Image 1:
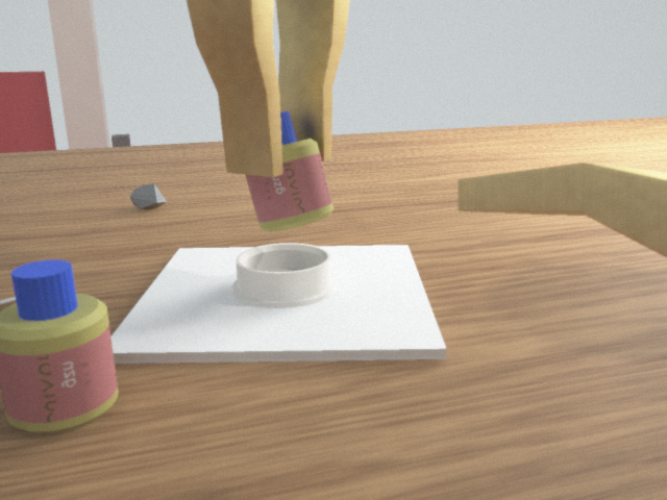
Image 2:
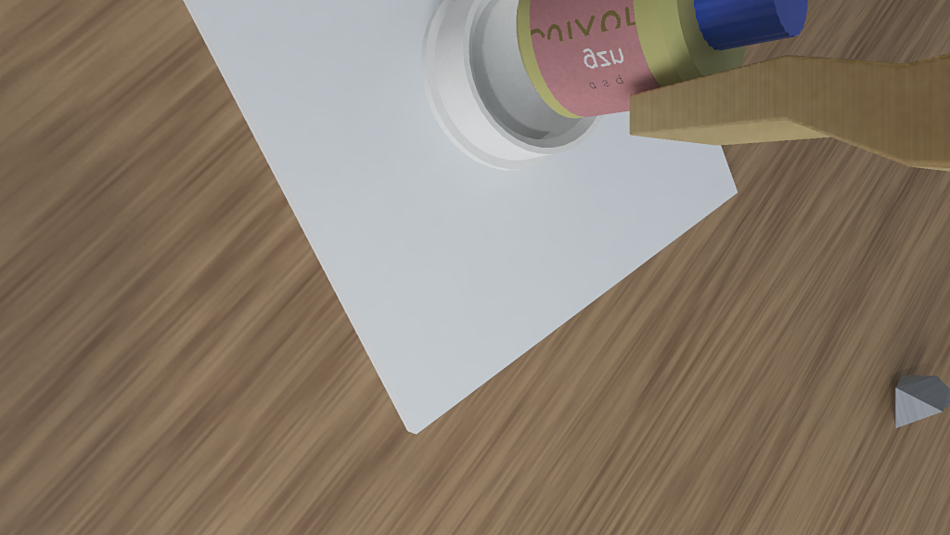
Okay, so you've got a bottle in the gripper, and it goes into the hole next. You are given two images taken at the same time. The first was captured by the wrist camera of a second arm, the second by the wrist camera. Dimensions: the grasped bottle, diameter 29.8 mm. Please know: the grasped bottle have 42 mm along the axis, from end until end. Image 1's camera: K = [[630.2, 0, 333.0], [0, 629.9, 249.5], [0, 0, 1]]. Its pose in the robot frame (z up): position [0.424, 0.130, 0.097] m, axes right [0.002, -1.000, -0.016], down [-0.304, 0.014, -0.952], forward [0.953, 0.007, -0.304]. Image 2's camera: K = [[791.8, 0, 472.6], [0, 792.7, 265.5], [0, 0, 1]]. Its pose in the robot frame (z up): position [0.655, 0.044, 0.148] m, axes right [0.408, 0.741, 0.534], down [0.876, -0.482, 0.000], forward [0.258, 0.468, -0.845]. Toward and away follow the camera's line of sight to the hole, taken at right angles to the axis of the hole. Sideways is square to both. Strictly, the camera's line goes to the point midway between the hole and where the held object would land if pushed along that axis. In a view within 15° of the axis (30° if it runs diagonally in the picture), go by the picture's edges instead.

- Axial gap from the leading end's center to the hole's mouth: 15 mm
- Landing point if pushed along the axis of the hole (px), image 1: (299, 259)
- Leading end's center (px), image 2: (559, 38)
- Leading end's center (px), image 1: (298, 223)
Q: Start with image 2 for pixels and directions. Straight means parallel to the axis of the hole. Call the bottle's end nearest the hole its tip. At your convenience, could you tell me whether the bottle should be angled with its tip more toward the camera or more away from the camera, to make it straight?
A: Away
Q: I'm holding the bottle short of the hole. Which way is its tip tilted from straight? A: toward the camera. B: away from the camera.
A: A
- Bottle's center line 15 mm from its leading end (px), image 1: (288, 185)
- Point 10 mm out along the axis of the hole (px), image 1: (282, 233)
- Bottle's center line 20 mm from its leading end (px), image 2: (656, 16)
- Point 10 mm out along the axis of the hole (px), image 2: (573, 49)
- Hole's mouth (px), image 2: (542, 60)
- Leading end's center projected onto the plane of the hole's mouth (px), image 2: (513, 56)
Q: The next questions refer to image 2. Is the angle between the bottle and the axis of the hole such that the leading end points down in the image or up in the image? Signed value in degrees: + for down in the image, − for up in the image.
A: -7
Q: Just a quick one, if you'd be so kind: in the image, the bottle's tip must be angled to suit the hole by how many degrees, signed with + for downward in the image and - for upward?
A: +7°
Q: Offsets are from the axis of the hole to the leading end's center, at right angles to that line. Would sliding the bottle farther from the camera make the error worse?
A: No
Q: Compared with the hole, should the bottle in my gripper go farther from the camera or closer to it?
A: It should go farther from the camera.
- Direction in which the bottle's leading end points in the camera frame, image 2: [-0.74, -0.01, 0.67]
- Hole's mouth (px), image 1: (283, 257)
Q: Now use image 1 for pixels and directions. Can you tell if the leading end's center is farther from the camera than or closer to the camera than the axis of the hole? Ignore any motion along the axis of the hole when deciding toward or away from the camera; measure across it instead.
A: Closer
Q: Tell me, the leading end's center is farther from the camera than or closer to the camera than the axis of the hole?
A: Closer
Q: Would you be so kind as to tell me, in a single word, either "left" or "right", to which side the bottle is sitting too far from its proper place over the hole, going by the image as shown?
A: right
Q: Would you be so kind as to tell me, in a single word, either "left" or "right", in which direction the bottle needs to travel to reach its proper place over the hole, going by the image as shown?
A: left
